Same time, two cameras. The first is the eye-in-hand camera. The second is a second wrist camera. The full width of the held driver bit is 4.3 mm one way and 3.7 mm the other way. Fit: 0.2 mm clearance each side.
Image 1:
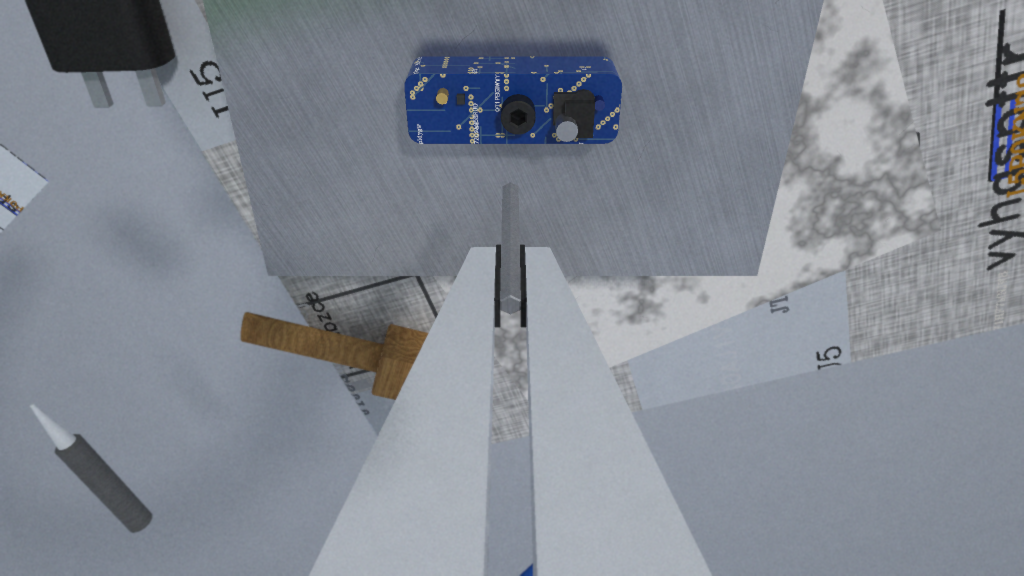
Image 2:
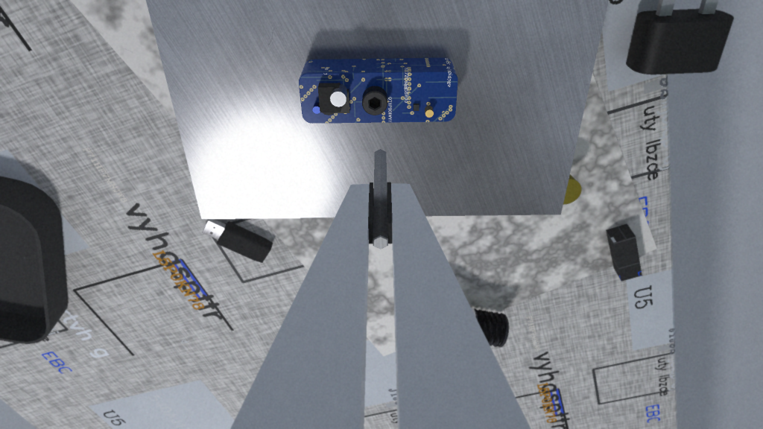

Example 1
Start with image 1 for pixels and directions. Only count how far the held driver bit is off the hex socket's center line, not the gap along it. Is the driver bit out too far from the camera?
Yes

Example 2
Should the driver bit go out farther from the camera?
No

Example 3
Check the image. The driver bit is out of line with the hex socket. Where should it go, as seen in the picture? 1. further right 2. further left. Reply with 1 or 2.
1
